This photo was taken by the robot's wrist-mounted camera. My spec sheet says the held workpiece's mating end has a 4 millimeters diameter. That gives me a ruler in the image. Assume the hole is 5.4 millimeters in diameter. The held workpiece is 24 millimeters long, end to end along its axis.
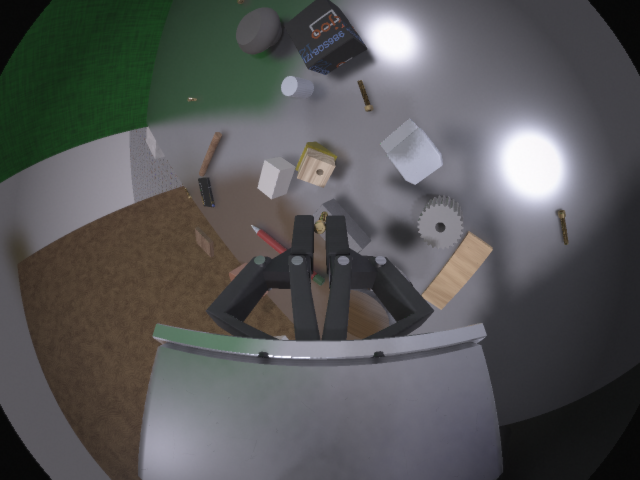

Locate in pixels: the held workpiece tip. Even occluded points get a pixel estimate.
(324, 214)

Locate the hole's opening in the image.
(320, 172)

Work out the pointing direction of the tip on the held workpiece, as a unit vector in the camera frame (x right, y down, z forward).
[0.13, -0.39, 0.91]

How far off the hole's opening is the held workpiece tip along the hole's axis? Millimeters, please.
47.9 mm

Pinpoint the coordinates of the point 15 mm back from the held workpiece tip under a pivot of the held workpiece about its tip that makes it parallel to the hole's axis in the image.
(325, 231)

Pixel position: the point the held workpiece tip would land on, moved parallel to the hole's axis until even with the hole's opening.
(323, 174)

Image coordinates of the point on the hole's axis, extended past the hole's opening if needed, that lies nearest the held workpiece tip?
(320, 211)

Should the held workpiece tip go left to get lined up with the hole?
yes

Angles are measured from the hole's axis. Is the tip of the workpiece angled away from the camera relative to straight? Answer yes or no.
yes

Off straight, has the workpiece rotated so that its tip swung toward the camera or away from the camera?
Away from the camera

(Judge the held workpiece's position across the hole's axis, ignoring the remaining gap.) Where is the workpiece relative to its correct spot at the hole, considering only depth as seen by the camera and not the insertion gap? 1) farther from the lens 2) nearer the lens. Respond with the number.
1

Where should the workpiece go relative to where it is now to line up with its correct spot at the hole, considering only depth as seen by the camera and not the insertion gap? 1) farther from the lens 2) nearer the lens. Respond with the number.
2

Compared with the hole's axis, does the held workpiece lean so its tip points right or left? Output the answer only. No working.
right

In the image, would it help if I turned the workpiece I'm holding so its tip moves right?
No
